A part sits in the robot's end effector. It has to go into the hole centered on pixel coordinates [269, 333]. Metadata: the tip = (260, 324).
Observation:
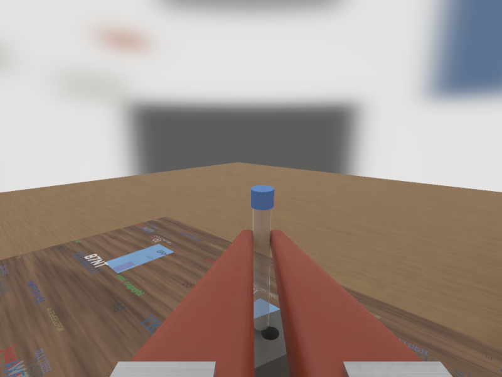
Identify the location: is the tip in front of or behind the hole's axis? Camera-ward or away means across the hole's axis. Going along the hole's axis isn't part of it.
behind
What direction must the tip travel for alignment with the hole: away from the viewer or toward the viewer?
toward
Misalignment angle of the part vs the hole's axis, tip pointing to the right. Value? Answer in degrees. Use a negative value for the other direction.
0
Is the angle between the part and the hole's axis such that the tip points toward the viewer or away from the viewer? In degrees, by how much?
away, 4°
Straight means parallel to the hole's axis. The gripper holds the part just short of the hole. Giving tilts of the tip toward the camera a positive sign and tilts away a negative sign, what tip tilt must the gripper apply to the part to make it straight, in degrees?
+4°
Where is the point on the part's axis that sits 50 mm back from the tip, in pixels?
(261, 241)
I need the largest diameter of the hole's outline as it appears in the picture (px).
19 px
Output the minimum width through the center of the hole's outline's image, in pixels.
14 px
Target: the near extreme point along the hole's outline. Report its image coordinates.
(270, 340)
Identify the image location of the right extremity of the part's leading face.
(267, 325)
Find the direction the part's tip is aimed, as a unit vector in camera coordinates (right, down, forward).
[0.00, 0.95, 0.30]
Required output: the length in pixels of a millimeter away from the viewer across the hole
1.4
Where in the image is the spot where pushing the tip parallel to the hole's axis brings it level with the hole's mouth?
(260, 329)
